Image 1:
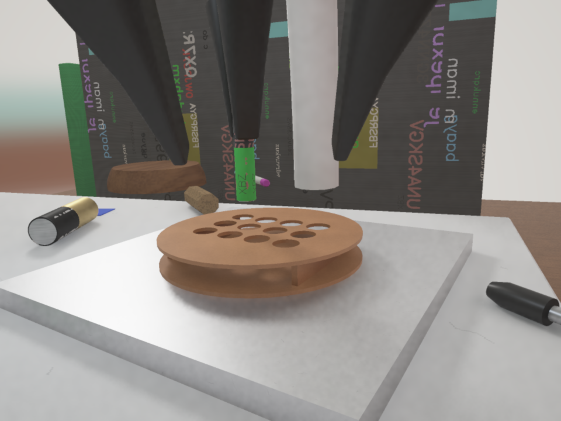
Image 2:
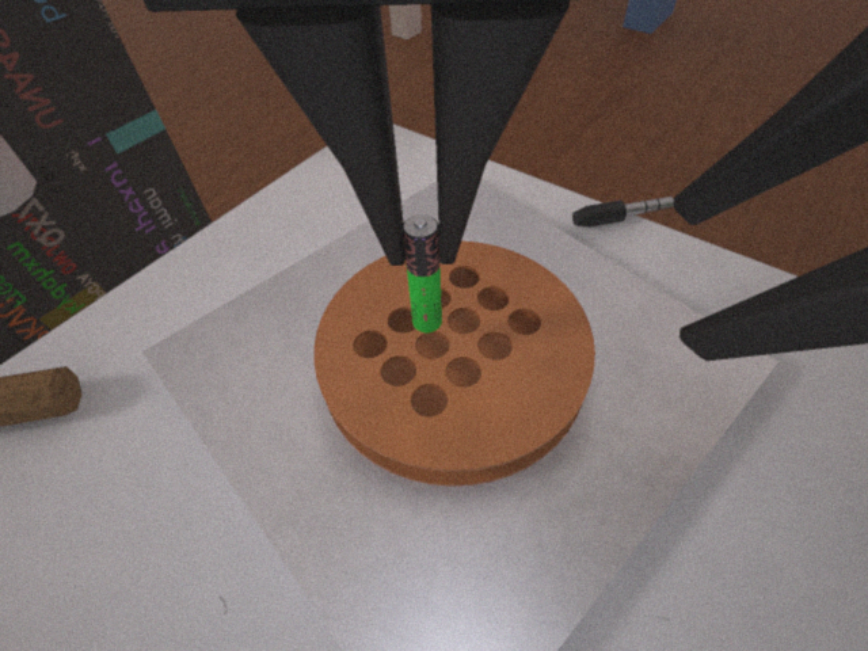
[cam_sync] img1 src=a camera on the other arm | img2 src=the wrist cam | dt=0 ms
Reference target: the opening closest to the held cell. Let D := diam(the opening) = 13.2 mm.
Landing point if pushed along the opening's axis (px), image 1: (247, 226)
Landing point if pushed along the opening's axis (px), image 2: (429, 345)
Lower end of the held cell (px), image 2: (427, 321)
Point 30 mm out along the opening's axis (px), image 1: (246, 172)
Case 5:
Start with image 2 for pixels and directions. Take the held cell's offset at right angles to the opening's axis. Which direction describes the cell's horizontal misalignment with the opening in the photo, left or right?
Left
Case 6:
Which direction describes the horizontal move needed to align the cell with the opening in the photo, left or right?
Right
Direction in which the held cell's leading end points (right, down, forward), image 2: [0.02, 0.63, 0.78]
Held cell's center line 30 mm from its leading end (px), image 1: (243, 143)
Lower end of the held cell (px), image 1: (246, 199)
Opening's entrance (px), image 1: (249, 226)
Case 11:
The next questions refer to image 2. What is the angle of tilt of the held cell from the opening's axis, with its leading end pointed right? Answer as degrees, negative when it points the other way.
0
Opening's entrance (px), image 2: (432, 344)
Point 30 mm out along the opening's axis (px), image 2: (429, 291)
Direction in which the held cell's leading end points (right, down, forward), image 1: [0.03, 0.97, 0.23]
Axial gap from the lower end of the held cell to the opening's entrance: 0.0148 m
